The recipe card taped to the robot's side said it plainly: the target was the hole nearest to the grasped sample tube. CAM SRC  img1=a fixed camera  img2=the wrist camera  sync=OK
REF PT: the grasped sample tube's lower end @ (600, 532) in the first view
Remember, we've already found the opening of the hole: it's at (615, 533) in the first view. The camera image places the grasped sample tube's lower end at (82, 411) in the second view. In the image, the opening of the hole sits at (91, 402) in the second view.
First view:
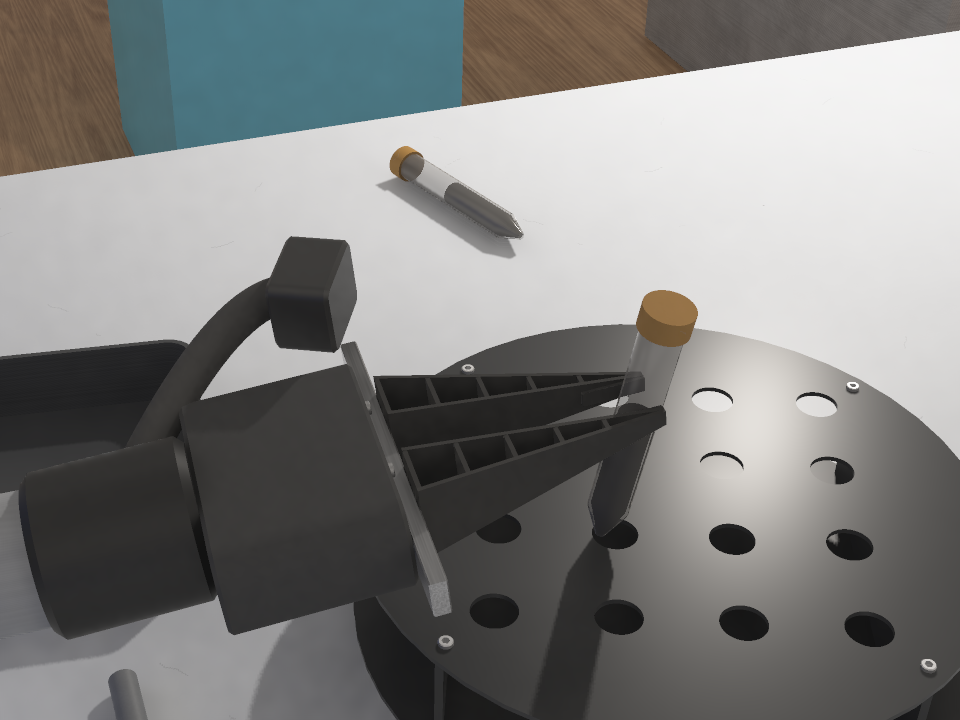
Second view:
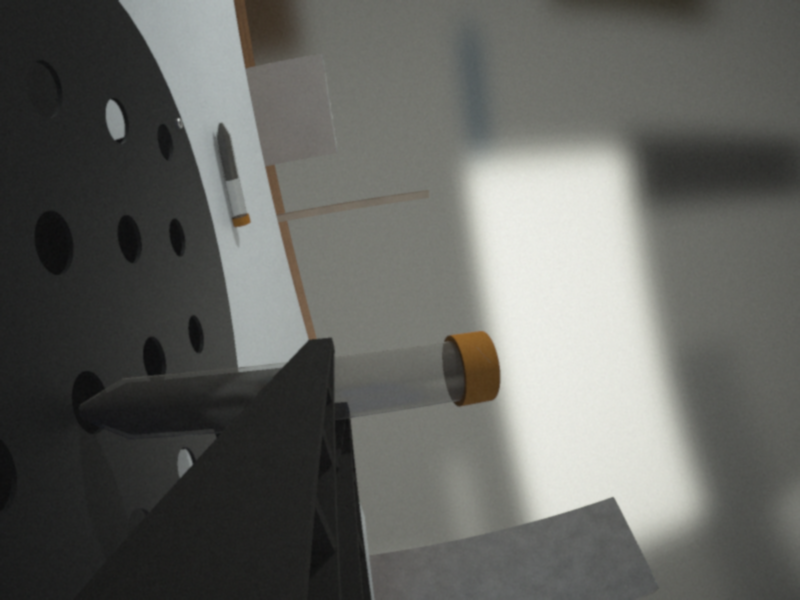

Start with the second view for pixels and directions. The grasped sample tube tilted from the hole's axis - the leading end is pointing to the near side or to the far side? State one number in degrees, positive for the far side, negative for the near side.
-9
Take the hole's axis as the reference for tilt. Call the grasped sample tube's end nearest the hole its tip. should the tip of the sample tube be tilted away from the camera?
yes
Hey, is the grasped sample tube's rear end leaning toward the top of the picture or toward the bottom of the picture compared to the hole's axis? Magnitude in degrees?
Down, 2°
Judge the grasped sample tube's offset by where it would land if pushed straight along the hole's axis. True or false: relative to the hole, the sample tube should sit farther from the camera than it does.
True
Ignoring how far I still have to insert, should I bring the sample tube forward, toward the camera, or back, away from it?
I should bring it back.
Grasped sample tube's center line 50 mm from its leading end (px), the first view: (630, 435)
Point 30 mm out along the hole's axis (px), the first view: (621, 471)
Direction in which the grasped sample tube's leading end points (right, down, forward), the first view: [-0.16, 0.76, 0.63]
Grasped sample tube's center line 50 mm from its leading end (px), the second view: (262, 396)
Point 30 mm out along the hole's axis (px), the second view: (183, 391)
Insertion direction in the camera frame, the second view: [-0.98, 0.16, -0.06]
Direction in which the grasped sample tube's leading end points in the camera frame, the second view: [-0.97, 0.11, -0.21]
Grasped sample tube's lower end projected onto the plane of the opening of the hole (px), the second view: (81, 411)
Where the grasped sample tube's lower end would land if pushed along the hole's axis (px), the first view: (600, 533)
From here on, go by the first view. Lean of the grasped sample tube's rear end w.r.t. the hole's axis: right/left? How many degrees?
Right, 8°
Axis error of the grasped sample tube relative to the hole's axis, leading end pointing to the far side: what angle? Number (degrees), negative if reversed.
4
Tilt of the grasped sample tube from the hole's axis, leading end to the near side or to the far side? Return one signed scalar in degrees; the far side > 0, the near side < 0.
4
